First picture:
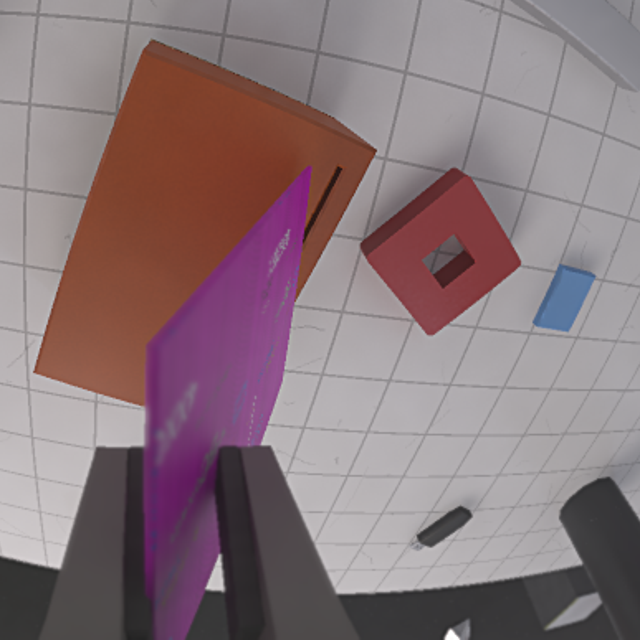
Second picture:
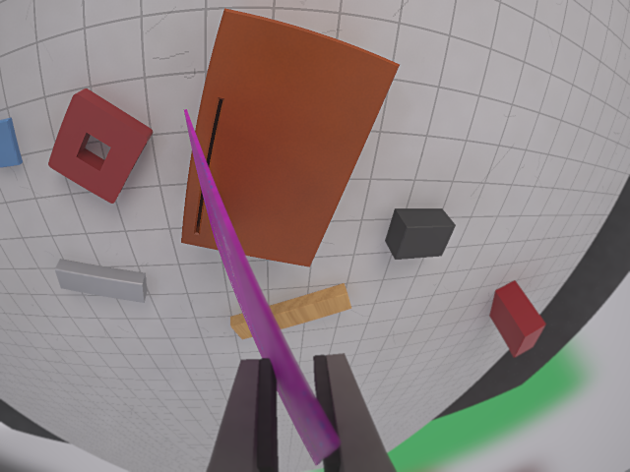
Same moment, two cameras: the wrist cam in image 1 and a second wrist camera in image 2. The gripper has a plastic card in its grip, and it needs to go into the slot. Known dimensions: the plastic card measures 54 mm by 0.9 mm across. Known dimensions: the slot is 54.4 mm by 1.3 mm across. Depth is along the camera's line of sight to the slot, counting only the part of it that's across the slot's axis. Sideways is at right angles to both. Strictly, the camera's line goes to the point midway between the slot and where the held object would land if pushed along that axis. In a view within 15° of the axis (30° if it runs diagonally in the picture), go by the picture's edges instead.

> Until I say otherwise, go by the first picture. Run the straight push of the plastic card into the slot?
Not yet. Swing the plastic card's back end 14.9 deg right and 16.4 deg farther from the camera, pivoting on its tip. Twist it 19.6 deg clockwise, as seen from its back end. Then slide it straight in.
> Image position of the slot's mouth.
(288, 267)
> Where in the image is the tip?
(295, 282)
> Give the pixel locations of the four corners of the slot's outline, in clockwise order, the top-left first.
(336, 171), (341, 173), (246, 350), (241, 349)
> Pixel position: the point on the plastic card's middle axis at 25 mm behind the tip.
(276, 327)
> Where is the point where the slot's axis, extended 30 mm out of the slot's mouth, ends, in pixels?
(318, 339)
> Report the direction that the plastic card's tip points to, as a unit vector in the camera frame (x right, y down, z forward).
[0.28, -0.27, 0.92]
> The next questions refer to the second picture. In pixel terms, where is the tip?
(201, 184)
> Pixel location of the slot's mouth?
(205, 174)
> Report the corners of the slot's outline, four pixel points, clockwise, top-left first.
(218, 102), (222, 103), (198, 231), (195, 231)
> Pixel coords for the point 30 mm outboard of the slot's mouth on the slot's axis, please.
(186, 224)
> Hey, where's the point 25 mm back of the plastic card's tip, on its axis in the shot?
(218, 233)
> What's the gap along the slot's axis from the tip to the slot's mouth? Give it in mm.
7.4 mm
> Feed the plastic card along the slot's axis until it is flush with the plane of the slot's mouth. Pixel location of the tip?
(205, 174)
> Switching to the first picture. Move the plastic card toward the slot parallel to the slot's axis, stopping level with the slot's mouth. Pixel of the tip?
(289, 267)
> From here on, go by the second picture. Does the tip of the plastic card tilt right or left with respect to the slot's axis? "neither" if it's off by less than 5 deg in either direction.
Left
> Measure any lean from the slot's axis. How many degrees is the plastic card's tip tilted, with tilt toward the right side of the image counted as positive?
-21.5°
